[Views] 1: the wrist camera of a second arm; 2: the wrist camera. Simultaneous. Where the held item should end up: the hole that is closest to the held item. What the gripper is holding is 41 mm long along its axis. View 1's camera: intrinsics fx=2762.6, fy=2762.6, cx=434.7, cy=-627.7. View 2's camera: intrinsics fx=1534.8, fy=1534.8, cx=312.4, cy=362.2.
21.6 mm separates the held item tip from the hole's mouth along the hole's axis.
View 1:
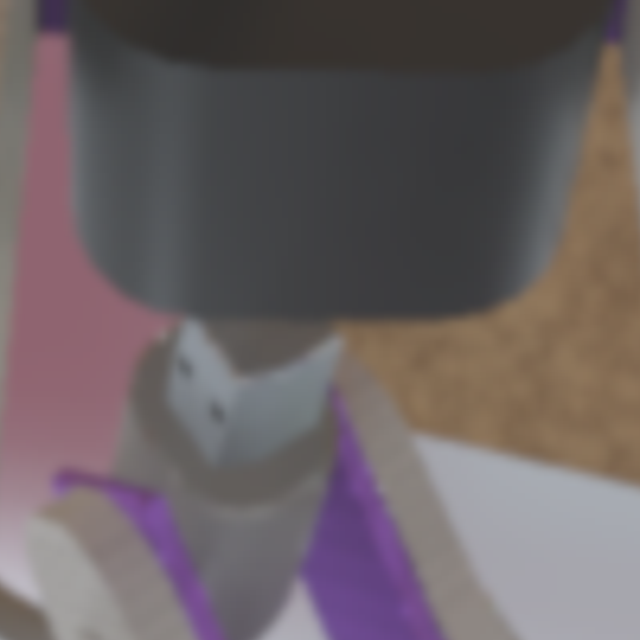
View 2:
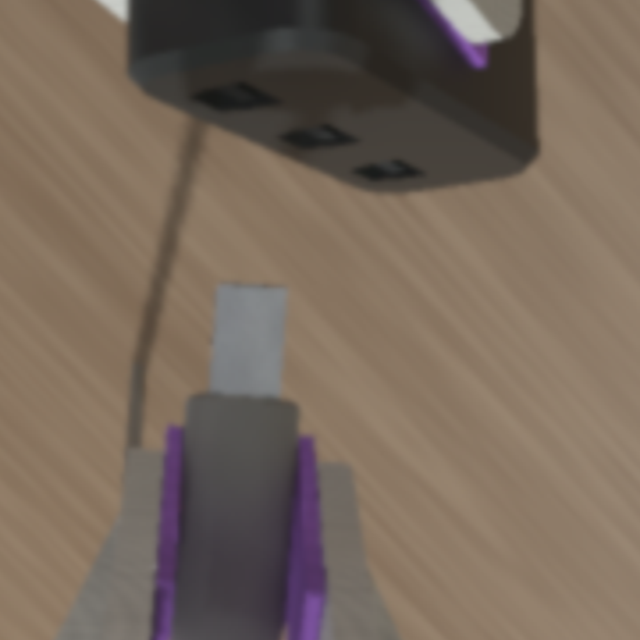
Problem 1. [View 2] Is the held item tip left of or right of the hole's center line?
Right

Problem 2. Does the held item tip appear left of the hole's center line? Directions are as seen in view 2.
No

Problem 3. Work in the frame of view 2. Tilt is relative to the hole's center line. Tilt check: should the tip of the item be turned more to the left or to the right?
left

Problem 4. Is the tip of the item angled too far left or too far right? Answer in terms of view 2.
Too far right

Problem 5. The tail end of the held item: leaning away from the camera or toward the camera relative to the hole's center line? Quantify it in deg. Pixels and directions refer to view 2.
Away, 3 deg

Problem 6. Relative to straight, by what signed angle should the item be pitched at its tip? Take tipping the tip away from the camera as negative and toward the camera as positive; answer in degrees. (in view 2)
-3°

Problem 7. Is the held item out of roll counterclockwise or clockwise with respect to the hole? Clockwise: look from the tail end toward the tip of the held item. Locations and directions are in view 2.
Clockwise

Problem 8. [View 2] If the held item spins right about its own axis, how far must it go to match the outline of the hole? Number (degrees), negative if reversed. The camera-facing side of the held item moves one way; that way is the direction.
-36

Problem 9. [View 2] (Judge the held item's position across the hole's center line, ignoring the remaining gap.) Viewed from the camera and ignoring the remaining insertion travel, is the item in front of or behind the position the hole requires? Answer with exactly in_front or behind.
in_front

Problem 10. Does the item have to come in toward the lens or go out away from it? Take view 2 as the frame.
out
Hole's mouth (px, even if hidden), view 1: (238, 132)
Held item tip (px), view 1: (259, 316)
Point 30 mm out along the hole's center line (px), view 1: (223, 379)
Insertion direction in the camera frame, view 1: [0.08, -0.72, -0.69]
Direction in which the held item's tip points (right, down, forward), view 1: [0.17, -0.72, -0.67]
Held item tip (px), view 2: (250, 289)
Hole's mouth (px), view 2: (234, 98)
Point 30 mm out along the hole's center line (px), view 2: (235, 368)
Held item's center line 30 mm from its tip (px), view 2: (230, 569)
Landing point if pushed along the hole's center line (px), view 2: (249, 95)
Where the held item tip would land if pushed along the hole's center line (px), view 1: (273, 133)
